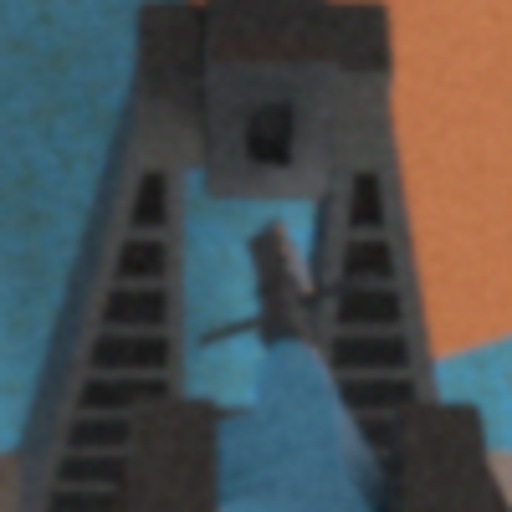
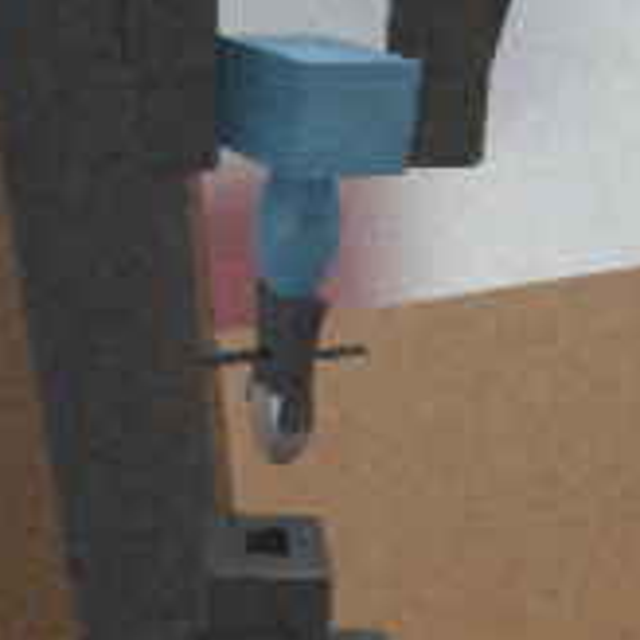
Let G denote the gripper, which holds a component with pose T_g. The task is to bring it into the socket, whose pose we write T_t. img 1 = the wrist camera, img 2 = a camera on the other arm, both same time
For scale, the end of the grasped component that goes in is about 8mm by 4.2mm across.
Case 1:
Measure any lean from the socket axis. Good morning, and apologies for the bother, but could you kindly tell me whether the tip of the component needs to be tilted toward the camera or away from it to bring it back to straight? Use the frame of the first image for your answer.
Away
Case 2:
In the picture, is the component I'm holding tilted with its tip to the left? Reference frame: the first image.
Yes
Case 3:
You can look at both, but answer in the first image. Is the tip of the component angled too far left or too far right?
Too far left
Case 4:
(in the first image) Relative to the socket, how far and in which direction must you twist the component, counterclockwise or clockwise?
Twist it 25° clockwise.
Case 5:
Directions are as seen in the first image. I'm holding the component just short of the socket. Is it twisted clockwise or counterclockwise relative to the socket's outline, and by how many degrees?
Counterclockwise, 25 degrees.
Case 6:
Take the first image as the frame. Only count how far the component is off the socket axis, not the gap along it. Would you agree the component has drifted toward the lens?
No
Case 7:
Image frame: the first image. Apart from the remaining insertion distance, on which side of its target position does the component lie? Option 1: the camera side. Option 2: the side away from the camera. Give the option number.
2
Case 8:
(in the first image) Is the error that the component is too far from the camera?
Yes
